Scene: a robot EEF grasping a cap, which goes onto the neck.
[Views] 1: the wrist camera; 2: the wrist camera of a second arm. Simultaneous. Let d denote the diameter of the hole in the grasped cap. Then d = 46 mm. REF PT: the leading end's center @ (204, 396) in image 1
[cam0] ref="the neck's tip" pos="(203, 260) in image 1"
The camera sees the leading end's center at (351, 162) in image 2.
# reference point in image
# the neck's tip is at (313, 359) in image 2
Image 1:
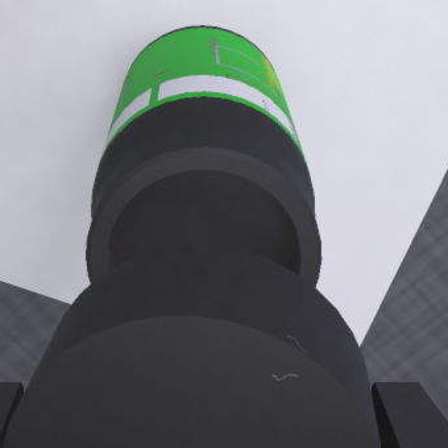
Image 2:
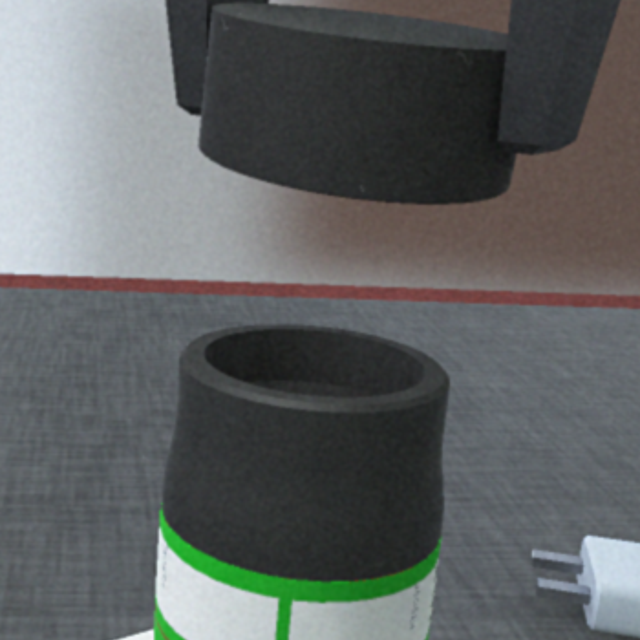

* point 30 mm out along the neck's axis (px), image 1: (205, 350)
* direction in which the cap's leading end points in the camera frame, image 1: [0.09, -0.23, 0.97]
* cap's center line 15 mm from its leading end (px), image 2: (365, 69)
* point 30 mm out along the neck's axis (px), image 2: (330, 181)
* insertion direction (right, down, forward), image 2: [-0.06, 0.96, 0.26]
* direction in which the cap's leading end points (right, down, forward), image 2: [-0.10, 0.93, 0.35]
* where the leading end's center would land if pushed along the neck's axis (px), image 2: (333, 351)
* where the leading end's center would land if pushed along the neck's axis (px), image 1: (203, 291)

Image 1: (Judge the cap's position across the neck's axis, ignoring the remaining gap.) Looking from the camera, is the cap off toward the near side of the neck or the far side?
Far side

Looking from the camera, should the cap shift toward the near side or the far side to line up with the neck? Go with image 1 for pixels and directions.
Near side

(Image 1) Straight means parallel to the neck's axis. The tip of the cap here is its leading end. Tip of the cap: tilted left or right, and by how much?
Right by 5°

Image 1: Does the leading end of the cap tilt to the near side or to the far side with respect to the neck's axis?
far side

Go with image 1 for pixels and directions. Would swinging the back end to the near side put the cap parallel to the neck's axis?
no

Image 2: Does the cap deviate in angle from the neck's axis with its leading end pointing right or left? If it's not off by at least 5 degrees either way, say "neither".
neither

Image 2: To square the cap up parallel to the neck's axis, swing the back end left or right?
left

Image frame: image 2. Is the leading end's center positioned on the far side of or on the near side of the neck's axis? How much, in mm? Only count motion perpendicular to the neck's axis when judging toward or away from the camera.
far side, 6 mm

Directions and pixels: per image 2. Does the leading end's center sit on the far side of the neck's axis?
yes
